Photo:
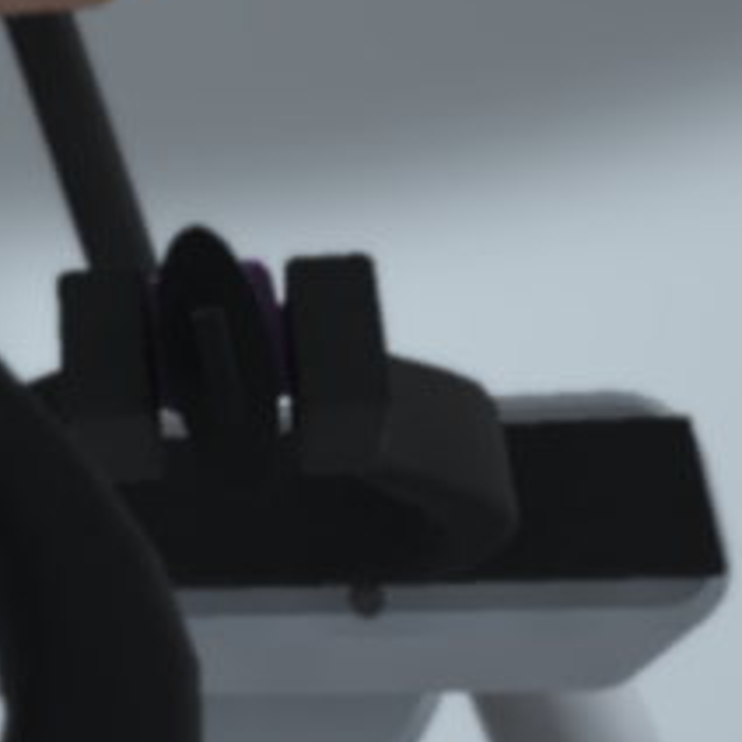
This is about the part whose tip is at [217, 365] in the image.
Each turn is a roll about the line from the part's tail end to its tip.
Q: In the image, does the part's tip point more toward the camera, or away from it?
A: toward

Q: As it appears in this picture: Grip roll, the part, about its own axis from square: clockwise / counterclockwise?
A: counterclockwise

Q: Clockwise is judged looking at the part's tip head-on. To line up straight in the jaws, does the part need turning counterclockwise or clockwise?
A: clockwise
